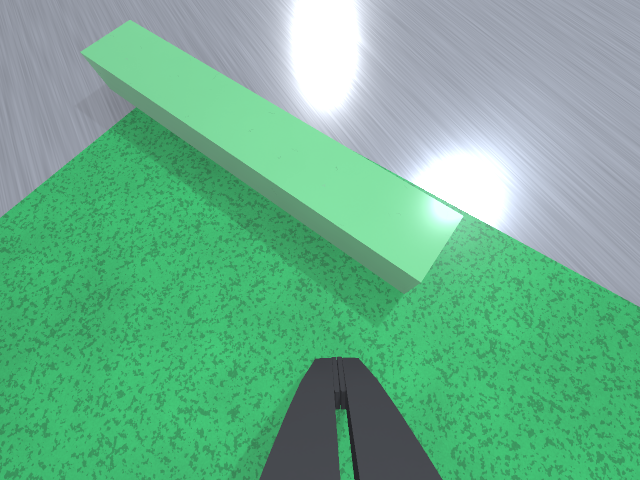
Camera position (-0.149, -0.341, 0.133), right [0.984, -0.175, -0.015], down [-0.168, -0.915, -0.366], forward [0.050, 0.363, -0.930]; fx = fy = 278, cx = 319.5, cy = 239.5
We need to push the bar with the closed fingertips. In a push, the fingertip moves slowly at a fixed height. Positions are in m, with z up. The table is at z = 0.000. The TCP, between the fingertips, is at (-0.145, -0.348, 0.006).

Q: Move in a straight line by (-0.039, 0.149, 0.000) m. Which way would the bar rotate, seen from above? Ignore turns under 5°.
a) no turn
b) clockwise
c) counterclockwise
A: a

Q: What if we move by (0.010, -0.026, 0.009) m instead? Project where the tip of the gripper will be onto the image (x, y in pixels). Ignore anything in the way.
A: (381, 438)

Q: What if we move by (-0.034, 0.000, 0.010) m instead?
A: (249, 383)

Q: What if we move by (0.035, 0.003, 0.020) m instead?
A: (432, 339)
